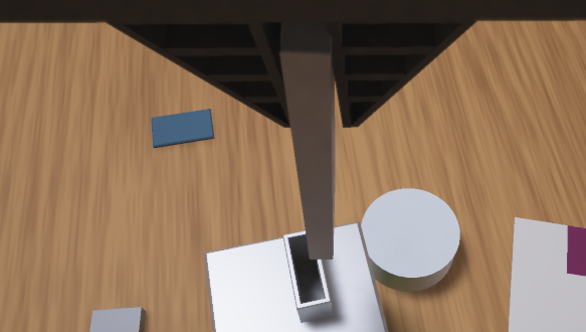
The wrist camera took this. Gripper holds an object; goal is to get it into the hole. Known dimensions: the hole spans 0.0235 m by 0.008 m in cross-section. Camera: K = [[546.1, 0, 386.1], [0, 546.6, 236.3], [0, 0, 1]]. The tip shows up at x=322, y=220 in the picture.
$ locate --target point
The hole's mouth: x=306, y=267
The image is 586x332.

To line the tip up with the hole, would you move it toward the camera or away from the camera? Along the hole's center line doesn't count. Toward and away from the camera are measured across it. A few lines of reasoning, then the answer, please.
Tip at x=322, y=220, hole at x=306, y=267
Gap along the axis ≈ 35.1 mm
Pushed straight in, it lands at x=329, y=271
Its miss has a component of 8.4 px toward the camera
Scale that way ≈ 2.89 px/mm
Offset = 8.4 / 2.89 = 2.9 mm
Answer: Away
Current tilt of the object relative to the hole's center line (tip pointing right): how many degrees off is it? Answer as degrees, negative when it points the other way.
-1
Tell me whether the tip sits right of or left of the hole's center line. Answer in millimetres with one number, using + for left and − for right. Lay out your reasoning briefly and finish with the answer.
Tip at x=322, y=220, hole at x=306, y=267
Gap along the axis ≈ 35.1 mm
Pushed straight in, it lands at x=329, y=271
Its miss has a component of 22.0 px right
Scale that way ≈ 3.16 px/mm
Offset = 22.0 / 3.16 = 7.0 mm
Answer: -7.0
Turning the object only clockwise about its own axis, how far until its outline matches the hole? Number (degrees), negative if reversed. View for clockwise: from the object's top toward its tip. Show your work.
Across its tip, its midline runs from x=311, y=220 to x=334, y=220
Matched to the hole, that would run from x=311, y=222 to x=334, y=218
So it's rolled about 13° clockwise
Answer: -13
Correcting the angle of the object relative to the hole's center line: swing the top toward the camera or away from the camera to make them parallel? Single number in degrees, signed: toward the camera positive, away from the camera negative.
-6
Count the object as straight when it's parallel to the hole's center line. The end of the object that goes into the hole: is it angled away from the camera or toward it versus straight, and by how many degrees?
Away from the camera, 6°
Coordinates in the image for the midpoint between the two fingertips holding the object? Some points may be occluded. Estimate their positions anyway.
x=321, y=109
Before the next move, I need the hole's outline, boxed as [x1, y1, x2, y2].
[287, 232, 325, 304]
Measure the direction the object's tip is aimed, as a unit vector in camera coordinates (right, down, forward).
[-0.09, 0.35, 0.93]
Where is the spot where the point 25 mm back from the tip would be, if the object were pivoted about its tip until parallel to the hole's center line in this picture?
x=315, y=167
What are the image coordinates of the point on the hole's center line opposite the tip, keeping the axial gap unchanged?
x=294, y=215
